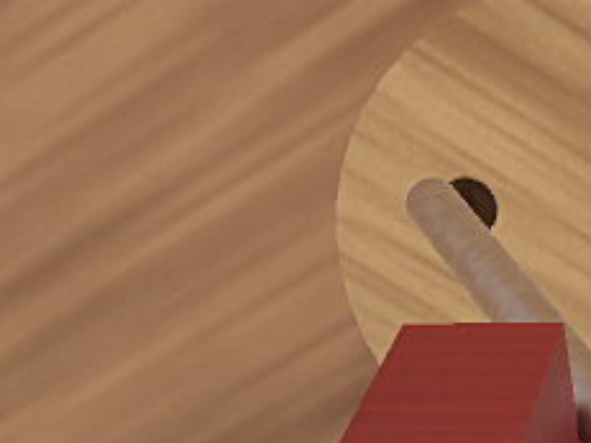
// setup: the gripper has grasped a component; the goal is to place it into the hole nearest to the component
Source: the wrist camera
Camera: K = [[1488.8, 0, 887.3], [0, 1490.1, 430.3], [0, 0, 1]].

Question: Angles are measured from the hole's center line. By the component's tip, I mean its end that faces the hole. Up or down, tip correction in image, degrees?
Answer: Down 12°
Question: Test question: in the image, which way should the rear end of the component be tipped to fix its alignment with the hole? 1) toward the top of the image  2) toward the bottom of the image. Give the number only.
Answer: 1
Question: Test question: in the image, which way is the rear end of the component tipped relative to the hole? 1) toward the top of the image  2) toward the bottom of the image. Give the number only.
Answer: 2
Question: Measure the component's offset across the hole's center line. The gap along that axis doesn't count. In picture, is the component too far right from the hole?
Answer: Yes
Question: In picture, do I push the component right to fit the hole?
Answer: No
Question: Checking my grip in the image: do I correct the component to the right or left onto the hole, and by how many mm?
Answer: Left, 3 mm
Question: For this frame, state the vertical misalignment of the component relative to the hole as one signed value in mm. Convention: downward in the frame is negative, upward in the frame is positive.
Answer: +5 mm
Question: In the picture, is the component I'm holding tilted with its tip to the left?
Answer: Yes
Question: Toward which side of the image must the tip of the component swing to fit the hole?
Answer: Right
